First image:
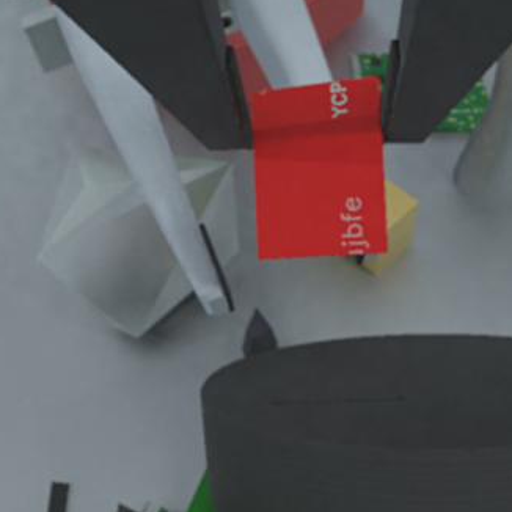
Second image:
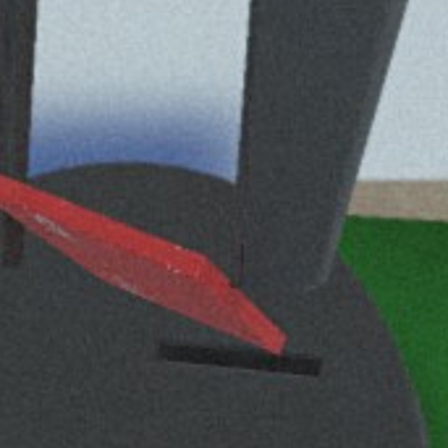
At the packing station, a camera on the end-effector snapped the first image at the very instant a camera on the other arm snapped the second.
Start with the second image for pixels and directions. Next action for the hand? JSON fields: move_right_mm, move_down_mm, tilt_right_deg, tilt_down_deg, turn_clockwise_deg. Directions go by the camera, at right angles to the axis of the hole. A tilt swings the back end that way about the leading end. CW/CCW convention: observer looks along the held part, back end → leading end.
{"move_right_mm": -1.7, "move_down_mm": -1.3, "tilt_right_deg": 0, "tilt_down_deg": -4, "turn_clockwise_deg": -17}
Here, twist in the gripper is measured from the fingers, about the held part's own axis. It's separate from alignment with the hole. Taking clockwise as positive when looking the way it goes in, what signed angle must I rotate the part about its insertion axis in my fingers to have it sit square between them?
-17°
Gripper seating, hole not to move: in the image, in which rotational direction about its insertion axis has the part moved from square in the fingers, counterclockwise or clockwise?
Clockwise
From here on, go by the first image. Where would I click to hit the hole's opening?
[336, 399]
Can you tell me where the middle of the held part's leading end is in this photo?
[321, 256]
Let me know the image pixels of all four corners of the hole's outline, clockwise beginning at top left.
[271, 400], [401, 395], [402, 398], [270, 403]
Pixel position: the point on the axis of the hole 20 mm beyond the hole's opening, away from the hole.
[333, 292]
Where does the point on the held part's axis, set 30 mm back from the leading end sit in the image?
[314, 95]
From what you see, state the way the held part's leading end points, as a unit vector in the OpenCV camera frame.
[0.05, 0.99, 0.12]
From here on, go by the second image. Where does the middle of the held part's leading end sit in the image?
[192, 308]
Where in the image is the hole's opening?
[236, 358]
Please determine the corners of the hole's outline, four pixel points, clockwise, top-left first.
[158, 342], [320, 358], [318, 375], [155, 358]
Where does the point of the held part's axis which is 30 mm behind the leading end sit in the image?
[91, 227]
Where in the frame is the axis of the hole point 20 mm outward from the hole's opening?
[195, 315]
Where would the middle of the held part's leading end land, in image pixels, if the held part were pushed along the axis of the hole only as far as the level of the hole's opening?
[247, 366]
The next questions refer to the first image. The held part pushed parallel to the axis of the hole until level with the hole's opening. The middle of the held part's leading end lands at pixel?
[326, 398]
